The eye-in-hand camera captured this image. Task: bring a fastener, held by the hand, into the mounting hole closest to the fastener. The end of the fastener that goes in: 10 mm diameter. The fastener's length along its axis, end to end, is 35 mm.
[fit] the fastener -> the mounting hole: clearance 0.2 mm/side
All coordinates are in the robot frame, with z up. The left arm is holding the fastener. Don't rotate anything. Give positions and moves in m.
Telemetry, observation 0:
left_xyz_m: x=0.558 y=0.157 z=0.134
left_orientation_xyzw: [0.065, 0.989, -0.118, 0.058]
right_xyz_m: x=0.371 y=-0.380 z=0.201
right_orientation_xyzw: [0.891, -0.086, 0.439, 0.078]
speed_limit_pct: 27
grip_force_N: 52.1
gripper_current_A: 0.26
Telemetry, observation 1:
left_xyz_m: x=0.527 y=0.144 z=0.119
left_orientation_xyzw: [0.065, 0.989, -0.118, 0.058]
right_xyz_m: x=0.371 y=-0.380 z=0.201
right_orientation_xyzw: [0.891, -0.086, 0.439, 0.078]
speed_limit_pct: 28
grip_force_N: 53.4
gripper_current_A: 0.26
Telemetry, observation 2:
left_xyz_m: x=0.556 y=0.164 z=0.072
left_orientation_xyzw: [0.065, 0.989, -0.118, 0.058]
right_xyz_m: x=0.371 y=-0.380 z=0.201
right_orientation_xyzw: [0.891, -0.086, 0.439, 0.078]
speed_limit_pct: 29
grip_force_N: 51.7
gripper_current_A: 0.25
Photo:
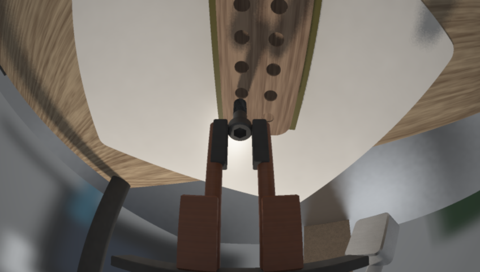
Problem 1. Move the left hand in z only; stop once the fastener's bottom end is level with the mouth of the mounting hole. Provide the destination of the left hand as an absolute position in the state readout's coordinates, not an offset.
x=0.556 y=0.164 z=0.065
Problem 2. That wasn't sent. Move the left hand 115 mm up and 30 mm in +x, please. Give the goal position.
x=0.586 y=0.164 z=0.187
